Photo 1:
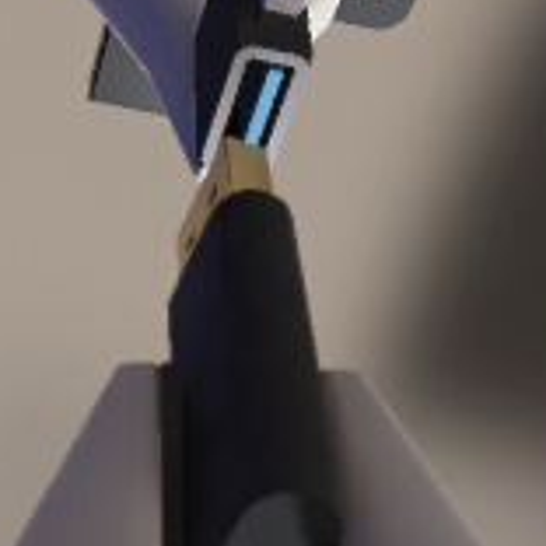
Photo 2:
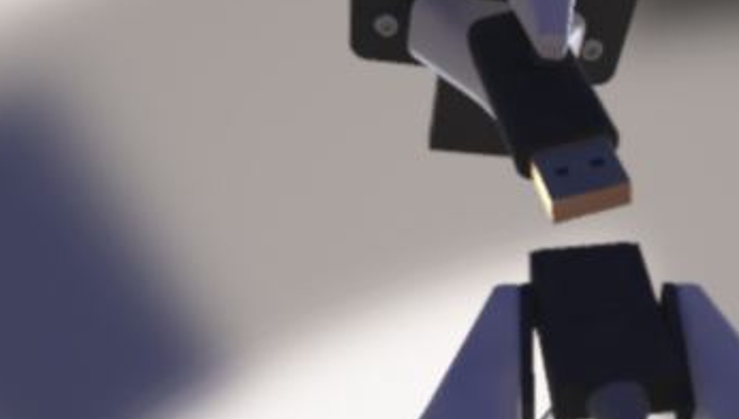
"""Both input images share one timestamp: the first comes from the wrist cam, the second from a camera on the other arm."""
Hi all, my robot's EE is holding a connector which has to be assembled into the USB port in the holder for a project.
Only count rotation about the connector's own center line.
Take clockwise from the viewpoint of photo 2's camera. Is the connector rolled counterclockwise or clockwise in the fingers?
Counterclockwise
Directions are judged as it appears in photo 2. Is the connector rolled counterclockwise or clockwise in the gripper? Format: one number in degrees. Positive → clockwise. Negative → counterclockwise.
-19
